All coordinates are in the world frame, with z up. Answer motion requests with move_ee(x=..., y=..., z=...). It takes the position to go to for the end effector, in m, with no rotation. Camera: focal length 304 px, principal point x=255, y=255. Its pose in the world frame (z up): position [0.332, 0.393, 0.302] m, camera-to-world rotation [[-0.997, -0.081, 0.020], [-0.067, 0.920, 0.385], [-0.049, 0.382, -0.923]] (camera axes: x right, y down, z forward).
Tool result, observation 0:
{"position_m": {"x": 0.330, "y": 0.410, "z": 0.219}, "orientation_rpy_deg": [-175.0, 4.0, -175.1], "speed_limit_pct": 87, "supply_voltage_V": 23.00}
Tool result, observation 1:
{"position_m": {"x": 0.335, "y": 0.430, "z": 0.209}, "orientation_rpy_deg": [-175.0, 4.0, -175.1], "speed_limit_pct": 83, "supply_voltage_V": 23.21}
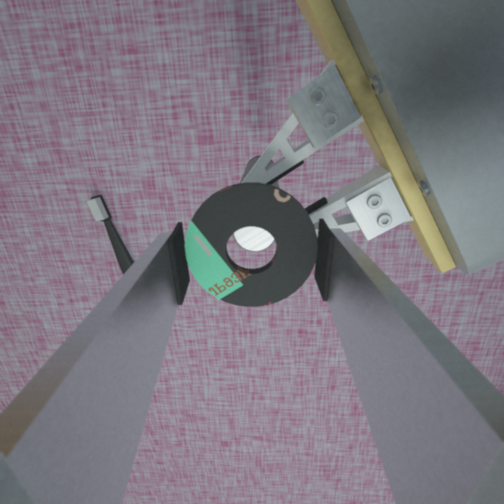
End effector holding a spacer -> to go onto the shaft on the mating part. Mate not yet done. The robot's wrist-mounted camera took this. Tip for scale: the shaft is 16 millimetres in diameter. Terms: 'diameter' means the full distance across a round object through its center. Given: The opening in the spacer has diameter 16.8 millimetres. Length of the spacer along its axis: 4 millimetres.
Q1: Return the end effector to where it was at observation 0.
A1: move_ee(x=0.330, y=0.410, z=0.219)
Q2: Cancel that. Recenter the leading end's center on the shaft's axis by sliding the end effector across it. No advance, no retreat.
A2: move_ee(x=0.334, y=0.426, z=0.209)
